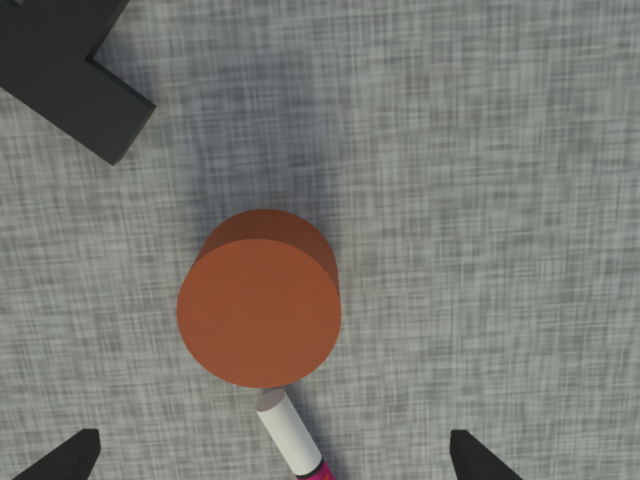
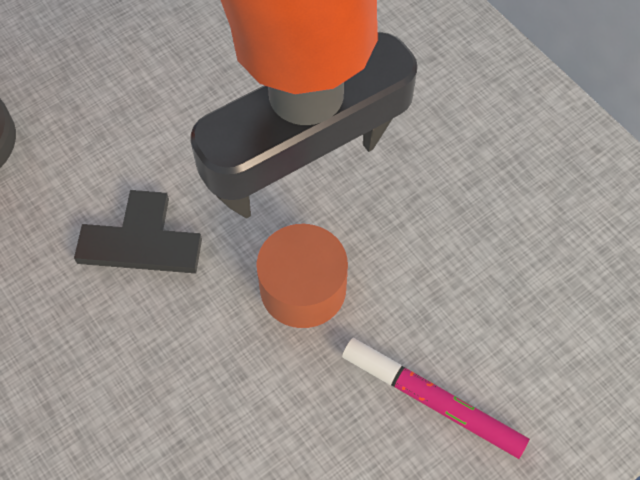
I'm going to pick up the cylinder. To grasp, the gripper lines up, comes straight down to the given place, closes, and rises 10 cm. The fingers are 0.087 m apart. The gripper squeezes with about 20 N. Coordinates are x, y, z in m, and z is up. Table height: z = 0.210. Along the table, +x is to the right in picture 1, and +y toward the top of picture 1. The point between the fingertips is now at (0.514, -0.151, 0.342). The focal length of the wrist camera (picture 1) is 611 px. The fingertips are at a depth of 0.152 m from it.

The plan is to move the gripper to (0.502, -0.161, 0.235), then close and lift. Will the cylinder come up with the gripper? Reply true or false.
true

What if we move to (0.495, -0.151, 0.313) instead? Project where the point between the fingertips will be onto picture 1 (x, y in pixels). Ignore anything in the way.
(217, 377)
